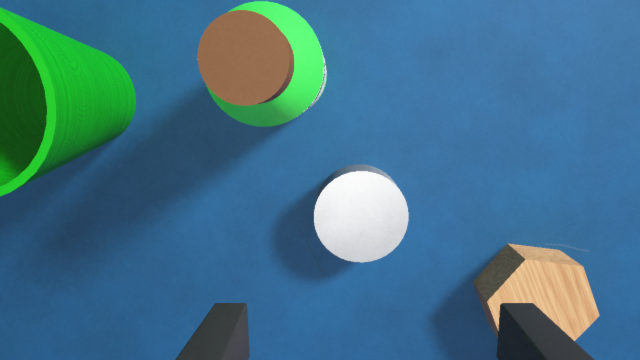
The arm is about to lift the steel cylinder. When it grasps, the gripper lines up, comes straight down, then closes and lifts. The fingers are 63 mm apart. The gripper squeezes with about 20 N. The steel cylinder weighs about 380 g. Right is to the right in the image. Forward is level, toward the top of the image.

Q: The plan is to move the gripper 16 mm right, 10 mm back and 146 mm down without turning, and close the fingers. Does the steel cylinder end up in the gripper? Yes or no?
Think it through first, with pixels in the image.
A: Open fingertips: (323, 213) and (431, 212)
Their height above the table: 7 mm
Way in: a finger hits the steel cylinder at (314, 207).
Answer: No
